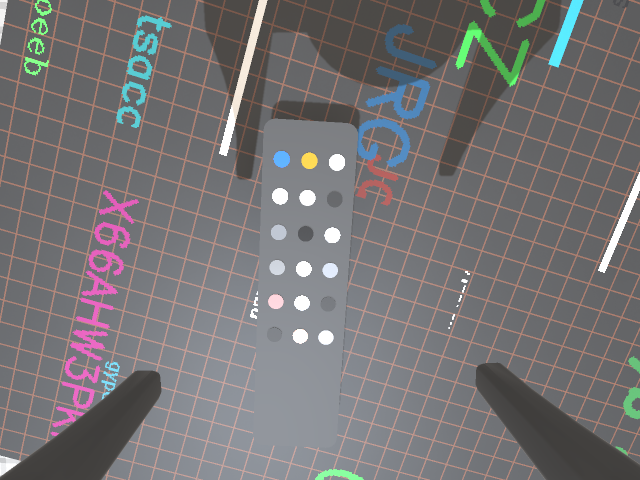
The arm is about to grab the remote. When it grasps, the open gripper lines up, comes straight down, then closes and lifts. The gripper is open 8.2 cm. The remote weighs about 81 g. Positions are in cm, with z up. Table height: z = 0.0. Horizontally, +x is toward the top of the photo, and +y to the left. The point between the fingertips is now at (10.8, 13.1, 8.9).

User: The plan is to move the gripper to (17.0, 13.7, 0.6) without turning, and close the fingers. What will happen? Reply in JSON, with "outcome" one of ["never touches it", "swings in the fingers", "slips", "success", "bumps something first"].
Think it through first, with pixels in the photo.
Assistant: Open fingertips: (214, 160) and (391, 157)
Their height above the table: 0.6 cm
Way in: clear.
The fingers overlap it by 1.1 cm from their tips.
Width at the pads: 4.0 cm
Once gripped, the pads press on it head-on.
Weight: about 81 g
Center of mass: (303, 289), 6.1 cm horizontally from the middle of where it's gripped
The pads can hold that.
Answer: {"outcome": "success"}

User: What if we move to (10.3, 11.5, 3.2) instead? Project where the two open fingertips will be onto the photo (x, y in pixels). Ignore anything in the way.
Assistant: (257, 320) and (452, 316)

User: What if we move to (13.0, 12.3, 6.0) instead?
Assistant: (218, 271) and (467, 266)

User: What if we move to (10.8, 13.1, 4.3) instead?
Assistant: (210, 318) and (424, 314)

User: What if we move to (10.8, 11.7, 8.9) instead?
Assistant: (213, 383) and (527, 376)

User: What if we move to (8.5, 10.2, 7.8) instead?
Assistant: (277, 435) and (550, 428)

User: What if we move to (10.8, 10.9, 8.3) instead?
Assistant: (251, 370) and (544, 364)

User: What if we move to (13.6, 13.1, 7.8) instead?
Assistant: (170, 266) and (465, 261)
